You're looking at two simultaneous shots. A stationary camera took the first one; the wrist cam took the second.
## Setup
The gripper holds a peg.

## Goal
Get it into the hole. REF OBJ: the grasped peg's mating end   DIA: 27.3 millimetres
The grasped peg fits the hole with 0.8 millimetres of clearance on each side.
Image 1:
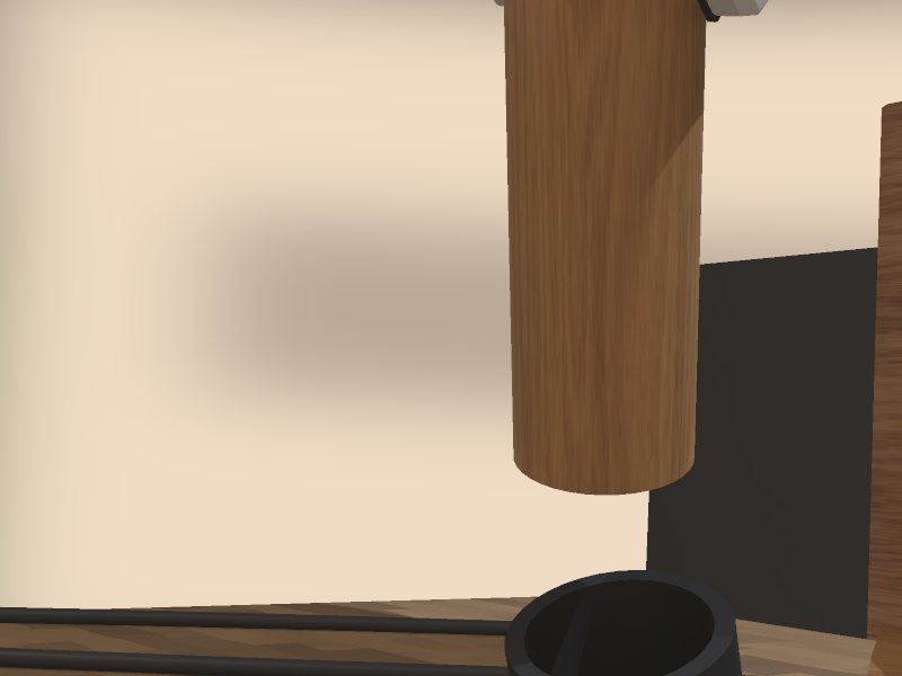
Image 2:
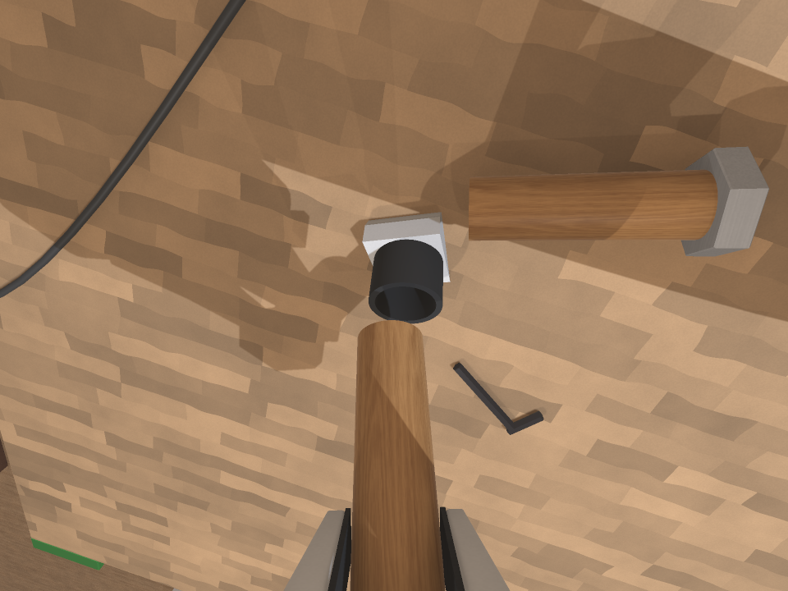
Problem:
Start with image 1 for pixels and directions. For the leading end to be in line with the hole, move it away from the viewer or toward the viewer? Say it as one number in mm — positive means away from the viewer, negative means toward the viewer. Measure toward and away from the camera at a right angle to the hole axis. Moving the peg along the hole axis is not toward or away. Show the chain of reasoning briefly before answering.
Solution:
Image 1: leading end at (603, 454), hole at (618, 630)
Image 2: leading end at (390, 339), hole at (405, 304)
Let g be the gap along the axis, d the offset away from image 1's camera, and s the offset to the right in image 1
s ≈ 1.7 mm
In image 1 it looks 26.1 mm out along the axis: 0.84 g + 0.53 d = 26.1
In image 2 it looks 15.0 mm out along the axis: 0.83 g - 0.43 d - 0.34 s = 15.0
Solving: g = 24.3 mm, d = 10.7 mm
So: -10.7
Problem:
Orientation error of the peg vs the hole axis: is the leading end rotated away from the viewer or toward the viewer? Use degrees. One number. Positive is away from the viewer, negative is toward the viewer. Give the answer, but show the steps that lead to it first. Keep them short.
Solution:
If it were straight, the peg would be seen about 64° from end-on
It's seen about 65° from end-on
Its rear end leans 65 - 64 = 1° away from the viewer, so its leading end points toward the viewer
So: -1
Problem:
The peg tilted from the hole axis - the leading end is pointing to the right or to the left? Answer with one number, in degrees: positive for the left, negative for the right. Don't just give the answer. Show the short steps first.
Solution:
Leading end at (603, 454)
50 mm back along its center line: (604, 129)
If it were straight, that would be at (554, 134)
The difference has a component of 49.8 px to the right
At about 7.22 px/mm, that's 49.8 / 7.22 = 6.9 mm
Its rear end leans asin(6.9 / 50) = 8° that way, so its leading end points to the left
So: 8
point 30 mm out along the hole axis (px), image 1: (590, 451)
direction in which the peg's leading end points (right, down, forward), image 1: [0.03, 0.93, 0.36]
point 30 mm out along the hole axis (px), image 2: (401, 363)
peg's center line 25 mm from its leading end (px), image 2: (391, 394)
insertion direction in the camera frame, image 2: [0.07, -0.82, 0.57]
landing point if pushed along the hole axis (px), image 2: (394, 292)
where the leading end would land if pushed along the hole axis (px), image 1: (624, 592)
